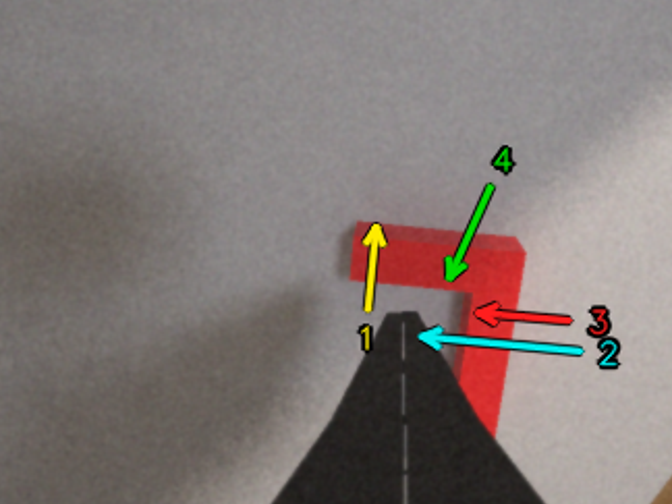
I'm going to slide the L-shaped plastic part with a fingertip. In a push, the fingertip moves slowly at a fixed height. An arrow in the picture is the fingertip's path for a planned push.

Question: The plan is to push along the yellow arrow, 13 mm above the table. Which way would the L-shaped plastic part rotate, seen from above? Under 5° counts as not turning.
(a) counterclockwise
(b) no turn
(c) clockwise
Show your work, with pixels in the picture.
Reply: The push goes from (368, 309) to (376, 226).
In the picture, it goes mostly up.
The center of mass is at (458, 307).
The push's line passes left of the center of mass.
Pushing up, left of the center of mass, turns it clockwise.
Answer: c
